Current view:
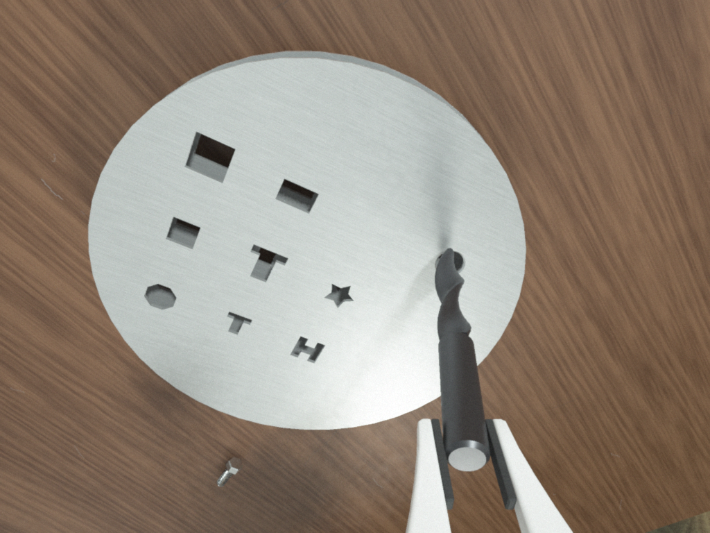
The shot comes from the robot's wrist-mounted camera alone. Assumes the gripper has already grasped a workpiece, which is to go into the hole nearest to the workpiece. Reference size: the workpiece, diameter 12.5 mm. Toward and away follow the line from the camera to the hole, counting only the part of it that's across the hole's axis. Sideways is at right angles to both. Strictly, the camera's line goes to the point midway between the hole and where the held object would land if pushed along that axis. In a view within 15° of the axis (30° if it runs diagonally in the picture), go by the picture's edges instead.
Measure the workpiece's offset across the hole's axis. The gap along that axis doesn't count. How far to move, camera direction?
6 mm away from the camera.
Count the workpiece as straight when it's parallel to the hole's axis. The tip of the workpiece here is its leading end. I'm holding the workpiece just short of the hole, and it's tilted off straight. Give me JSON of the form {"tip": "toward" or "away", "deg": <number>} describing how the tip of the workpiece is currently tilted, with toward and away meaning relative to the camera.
{"tip": "away", "deg": 3}
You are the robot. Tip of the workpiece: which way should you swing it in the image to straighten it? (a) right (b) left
b
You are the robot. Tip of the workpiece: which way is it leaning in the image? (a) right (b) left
a
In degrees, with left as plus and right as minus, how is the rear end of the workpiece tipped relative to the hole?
+6°
